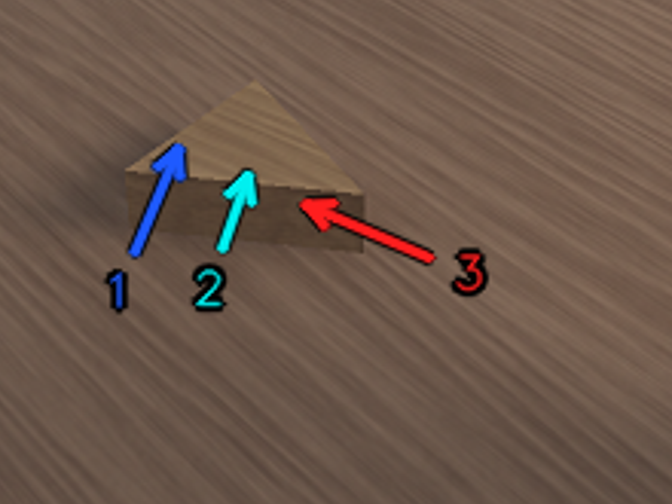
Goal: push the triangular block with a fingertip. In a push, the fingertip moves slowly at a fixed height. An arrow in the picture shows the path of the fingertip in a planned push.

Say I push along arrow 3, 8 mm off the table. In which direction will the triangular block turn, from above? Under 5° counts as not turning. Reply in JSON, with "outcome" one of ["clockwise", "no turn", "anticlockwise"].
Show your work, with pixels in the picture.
The push goes from (429, 257) to (306, 205).
In the picture, it goes mostly left.
The center of mass is at (248, 174). Projected to the push's height, it's at (248, 182).
The push's line passes through the center of mass.
Pushing left, through the center of mass, slides it with almost no turn.
Answer: {"outcome": "no turn"}
